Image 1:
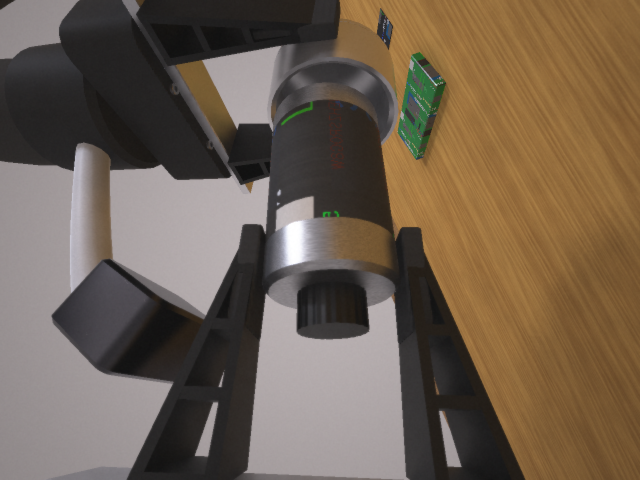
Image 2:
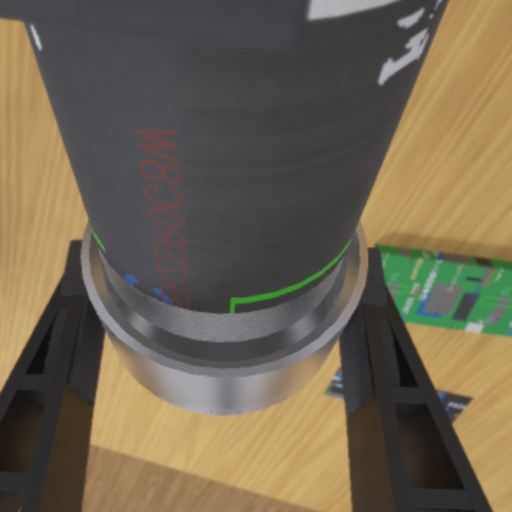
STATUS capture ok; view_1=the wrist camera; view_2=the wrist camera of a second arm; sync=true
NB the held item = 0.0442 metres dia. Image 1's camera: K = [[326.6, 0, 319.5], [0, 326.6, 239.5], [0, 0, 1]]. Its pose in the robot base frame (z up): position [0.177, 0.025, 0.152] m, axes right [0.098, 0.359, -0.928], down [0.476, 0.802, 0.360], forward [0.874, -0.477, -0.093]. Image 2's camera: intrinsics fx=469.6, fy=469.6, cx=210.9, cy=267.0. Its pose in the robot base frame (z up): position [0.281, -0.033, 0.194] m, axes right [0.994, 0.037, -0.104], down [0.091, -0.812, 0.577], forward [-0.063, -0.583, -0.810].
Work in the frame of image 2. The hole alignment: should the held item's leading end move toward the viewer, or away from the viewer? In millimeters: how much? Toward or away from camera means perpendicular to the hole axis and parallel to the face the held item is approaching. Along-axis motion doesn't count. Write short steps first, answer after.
Image 2: leading end at [221, 239], hole at [224, 239]
Image 1: leading end at [325, 125], hole at [332, 119]
Let g be the gap along the axis, d the offset away from image 2's camera, and s the offset to the right in image 2
s ≈ -0.5 mm
In image 2 it looks -0.1 mm out along the axis: 0.57 g + 0.82 d = -0.1
In image 1 it looks 2.5 mm out along the axis: 0.66 g - 0.12 d + 0.74 s = 2.5
Solving: g = 3.8 mm, d = -2.8 mm
Answer: 2.8 mm away
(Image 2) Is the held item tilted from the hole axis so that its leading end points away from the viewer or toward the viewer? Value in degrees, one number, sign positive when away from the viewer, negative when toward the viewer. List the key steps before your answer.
Leading end at [221, 239]
30 mm back along its center line: [225, 104]
If it were straight, that would be at [223, 111]
The difference has a component of 7.6 px away from the viewer
At about 5.02 px/mm, that's 7.6 / 5.02 = 1.5 mm
Its rear end leans asin(1.5 / 30) = 3° that way, so its leading end points toward the viewer
Answer: -3
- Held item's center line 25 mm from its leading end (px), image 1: [327, 170]
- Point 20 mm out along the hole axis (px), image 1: [331, 153]
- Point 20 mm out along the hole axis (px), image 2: [226, 168]
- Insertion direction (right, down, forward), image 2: [0.01, 0.52, 0.85]
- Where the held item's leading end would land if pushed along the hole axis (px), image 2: [221, 250]
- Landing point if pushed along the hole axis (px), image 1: [325, 119]
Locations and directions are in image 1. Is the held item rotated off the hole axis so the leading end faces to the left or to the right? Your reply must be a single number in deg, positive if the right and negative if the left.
-3
